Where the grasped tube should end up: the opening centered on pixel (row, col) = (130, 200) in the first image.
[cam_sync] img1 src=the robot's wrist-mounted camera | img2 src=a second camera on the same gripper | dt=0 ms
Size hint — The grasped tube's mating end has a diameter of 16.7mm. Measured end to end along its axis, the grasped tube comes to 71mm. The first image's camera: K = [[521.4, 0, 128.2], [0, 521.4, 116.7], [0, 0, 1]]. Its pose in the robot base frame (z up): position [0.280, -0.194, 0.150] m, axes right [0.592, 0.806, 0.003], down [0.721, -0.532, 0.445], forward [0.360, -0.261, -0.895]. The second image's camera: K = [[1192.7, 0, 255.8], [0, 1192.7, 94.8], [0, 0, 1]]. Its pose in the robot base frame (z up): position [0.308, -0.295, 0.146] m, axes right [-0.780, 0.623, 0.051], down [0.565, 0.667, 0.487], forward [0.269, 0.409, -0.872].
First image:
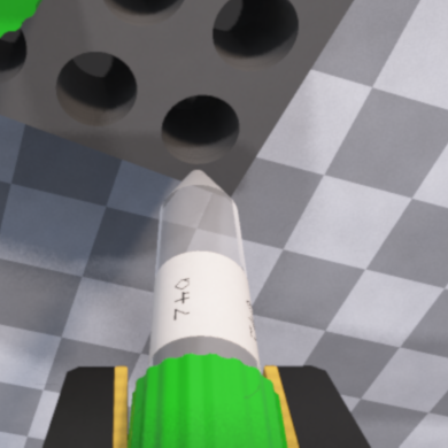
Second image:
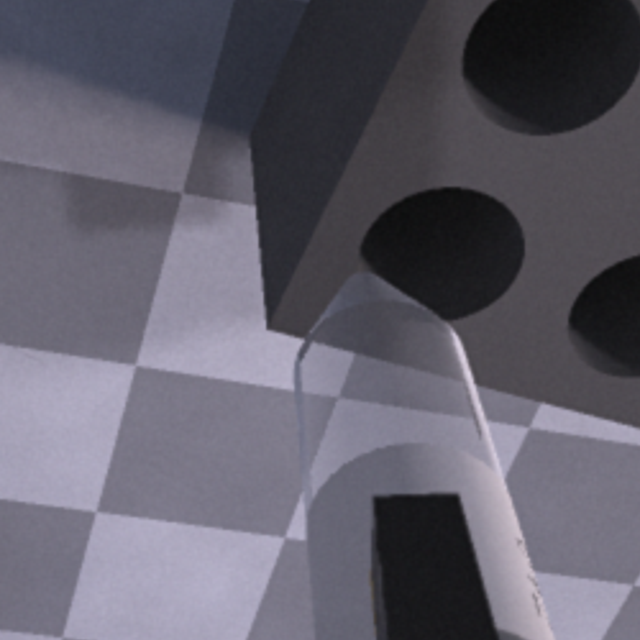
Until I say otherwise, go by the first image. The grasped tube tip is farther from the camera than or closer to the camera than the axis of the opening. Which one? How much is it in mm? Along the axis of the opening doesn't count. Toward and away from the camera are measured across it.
9.1 mm farther
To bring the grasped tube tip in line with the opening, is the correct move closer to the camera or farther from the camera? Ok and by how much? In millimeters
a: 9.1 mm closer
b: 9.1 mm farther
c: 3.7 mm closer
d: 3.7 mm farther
a
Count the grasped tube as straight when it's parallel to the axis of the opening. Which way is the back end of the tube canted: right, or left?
It's canted left.
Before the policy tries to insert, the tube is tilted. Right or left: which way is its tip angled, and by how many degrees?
Right, 6 degrees
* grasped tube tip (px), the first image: (197, 177)
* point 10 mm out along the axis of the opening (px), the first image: (205, 151)
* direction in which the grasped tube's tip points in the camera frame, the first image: [0.10, -0.46, 0.88]
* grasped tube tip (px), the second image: (363, 288)
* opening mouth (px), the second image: (441, 257)
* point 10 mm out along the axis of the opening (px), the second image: (459, 314)
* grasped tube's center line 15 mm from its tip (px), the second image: (379, 373)
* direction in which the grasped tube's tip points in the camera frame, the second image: [-0.03, -0.40, 0.92]
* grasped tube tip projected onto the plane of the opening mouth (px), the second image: (356, 256)
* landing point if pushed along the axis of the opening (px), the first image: (194, 164)
